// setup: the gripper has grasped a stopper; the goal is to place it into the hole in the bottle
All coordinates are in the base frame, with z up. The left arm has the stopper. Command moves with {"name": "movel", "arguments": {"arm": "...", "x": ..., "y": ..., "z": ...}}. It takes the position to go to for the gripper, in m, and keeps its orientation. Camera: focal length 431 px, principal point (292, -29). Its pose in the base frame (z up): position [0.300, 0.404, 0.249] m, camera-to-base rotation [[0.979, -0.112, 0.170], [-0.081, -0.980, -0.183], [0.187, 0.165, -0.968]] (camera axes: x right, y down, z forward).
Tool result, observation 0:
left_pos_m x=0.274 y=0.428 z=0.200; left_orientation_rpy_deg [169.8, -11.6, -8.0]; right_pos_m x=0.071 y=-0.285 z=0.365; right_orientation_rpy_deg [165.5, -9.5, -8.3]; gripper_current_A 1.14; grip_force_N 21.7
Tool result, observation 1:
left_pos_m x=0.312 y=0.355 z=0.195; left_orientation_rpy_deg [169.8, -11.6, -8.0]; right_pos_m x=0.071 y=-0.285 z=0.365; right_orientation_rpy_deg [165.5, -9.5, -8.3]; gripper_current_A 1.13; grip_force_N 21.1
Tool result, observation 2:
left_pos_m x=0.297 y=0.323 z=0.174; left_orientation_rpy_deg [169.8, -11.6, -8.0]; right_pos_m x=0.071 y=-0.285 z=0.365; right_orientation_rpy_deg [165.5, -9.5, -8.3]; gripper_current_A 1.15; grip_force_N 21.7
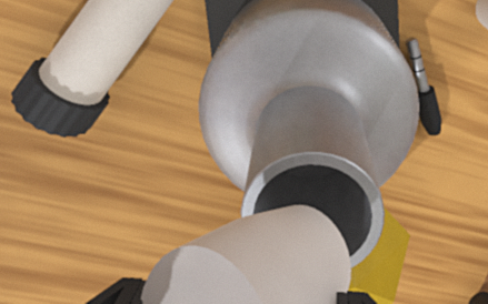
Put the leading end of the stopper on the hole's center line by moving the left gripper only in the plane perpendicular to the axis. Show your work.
Now at x=0.297 y=0.323 z=0.174
Move by x=0.002 y=0.004 z=0.000
x: 0.297 + 0.002 = 0.299
y: 0.323 + 0.004 = 0.327
z: 0.174 + 0.000 = 0.174
=> {"name": "movel", "arguments": {"arm": "left", "x": 0.299, "y": 0.327, "z": 0.174}}
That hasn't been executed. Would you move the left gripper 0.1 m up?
{"name": "movel", "arguments": {"arm": "left", "x": 0.297, "y": 0.323, "z": 0.274}}
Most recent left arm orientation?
[169.8, -11.6, -8.0]
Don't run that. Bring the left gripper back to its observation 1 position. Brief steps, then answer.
Now at x=0.297 y=0.323 z=0.174
Move by x=0.015 y=0.032 z=0.021
x: 0.297 + 0.015 = 0.312
y: 0.323 + 0.032 = 0.355
z: 0.174 + 0.021 = 0.195
=> {"name": "movel", "arguments": {"arm": "left", "x": 0.312, "y": 0.355, "z": 0.195}}
